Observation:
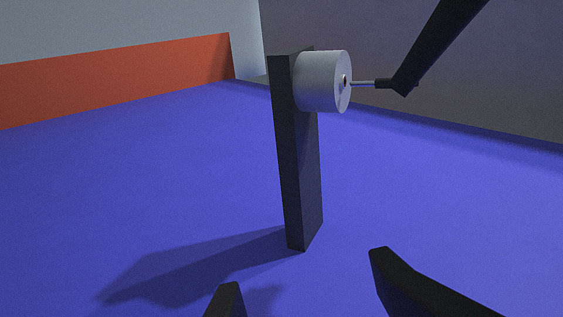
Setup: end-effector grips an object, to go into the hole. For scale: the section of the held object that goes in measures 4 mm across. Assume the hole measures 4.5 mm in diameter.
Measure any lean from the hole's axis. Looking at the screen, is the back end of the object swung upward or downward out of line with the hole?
upward

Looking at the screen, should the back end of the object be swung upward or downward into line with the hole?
downward

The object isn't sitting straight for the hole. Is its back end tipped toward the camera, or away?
Away

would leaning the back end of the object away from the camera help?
no

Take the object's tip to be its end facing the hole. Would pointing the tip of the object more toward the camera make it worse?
Yes

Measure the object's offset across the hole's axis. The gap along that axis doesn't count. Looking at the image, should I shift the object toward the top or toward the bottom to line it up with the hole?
Shift it toward the top of the image.

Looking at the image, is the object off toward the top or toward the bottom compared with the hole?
It's off toward the bottom of the image.

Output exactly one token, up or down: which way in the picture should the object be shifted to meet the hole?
up
